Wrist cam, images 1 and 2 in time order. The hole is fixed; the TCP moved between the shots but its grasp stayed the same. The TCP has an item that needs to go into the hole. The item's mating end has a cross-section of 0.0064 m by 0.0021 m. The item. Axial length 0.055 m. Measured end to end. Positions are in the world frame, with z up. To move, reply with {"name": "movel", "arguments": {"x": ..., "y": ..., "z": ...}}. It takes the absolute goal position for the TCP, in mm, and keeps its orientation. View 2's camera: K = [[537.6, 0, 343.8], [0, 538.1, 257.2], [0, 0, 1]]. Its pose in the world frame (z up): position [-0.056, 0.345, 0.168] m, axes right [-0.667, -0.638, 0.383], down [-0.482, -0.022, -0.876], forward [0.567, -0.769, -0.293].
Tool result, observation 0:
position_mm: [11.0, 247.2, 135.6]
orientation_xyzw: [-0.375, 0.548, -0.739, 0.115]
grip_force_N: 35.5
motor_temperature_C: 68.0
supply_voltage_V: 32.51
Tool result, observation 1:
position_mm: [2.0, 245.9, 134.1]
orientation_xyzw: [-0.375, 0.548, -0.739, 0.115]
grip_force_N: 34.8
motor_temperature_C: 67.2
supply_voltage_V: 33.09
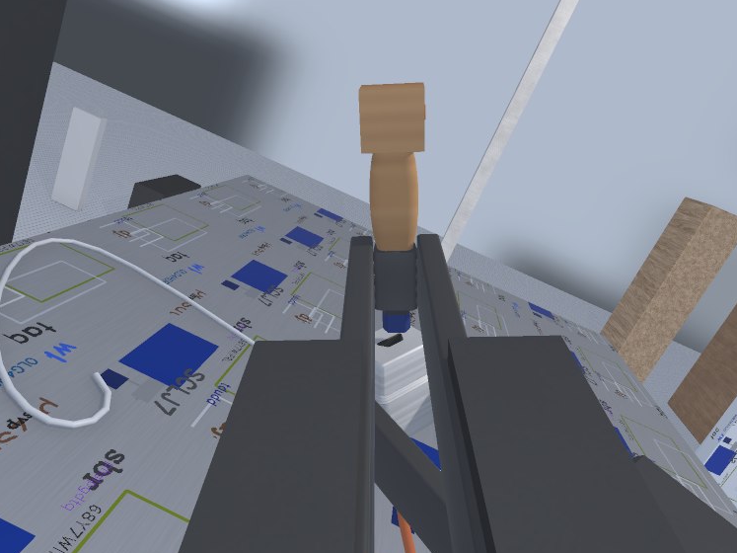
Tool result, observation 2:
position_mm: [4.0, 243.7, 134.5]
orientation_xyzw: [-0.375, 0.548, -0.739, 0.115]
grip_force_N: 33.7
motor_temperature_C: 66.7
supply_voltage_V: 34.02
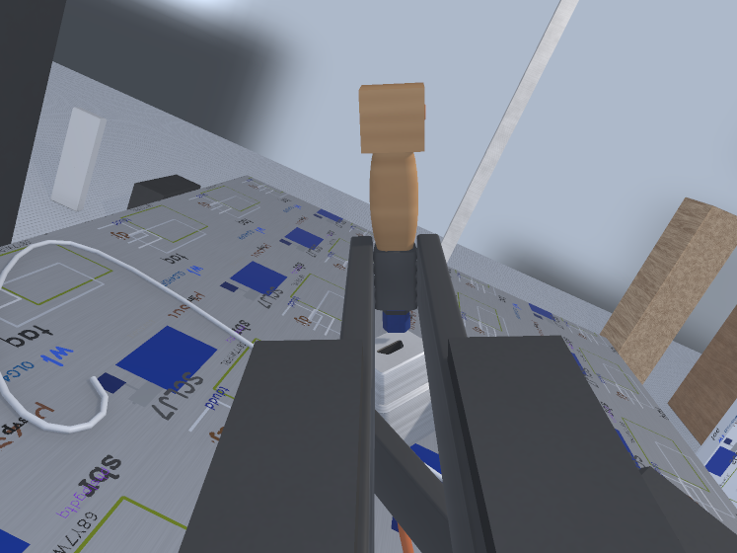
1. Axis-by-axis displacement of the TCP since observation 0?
[-7.0, -3.5, -1.1]

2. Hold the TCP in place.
{"name": "movel", "arguments": {"x": 4.0, "y": 243.7, "z": 134.5}}
